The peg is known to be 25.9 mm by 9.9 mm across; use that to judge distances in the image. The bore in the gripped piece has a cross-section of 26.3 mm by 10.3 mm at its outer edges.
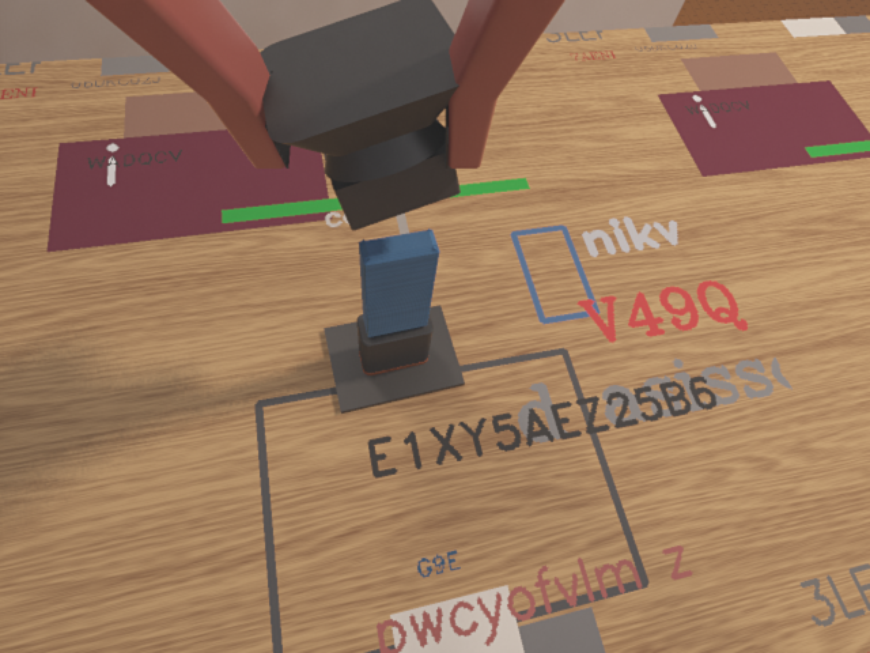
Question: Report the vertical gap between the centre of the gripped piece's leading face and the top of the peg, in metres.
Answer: 0.0185 m
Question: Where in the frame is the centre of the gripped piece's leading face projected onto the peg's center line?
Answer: (401, 208)
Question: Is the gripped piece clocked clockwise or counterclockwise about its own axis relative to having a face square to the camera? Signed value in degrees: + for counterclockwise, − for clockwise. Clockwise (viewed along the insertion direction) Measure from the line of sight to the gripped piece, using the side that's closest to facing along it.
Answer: 2
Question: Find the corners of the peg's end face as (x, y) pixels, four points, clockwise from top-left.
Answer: (360, 239), (431, 227), (438, 247), (365, 260)
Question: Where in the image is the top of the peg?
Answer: (399, 243)
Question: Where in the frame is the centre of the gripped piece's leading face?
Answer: (399, 193)
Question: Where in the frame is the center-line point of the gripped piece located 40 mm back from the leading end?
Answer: (360, 73)
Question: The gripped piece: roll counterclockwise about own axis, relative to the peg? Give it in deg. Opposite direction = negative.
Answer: 1
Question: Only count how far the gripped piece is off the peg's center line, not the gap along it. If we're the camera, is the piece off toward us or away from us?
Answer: away from us
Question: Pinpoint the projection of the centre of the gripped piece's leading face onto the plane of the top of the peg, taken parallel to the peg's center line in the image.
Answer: (398, 229)
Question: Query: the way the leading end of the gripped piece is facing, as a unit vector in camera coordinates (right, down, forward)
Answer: [0.18, 0.57, 0.80]
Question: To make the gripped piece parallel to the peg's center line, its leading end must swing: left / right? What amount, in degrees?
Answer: left, 16 degrees
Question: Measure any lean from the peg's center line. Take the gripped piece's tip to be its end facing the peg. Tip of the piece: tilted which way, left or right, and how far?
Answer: 16° to the right
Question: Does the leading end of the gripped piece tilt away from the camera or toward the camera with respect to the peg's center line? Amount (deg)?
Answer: toward, 8 degrees
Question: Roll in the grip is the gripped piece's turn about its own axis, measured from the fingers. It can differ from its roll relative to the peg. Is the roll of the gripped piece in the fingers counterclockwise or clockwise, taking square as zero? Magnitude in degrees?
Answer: counterclockwise, 17 degrees
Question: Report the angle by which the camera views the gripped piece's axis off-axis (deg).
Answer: 50 degrees
